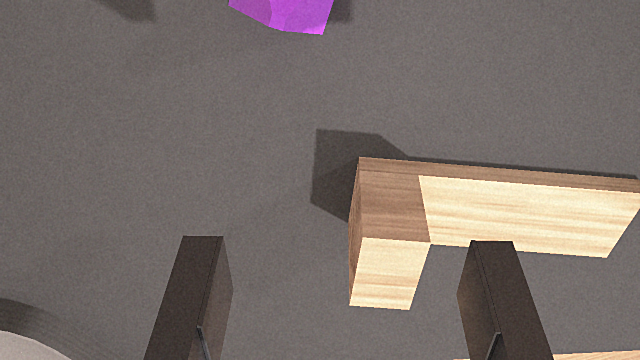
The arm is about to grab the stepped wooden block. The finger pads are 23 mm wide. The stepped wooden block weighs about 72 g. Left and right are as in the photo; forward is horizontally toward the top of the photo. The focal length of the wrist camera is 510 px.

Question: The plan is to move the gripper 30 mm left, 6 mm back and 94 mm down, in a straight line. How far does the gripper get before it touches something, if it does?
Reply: All the way
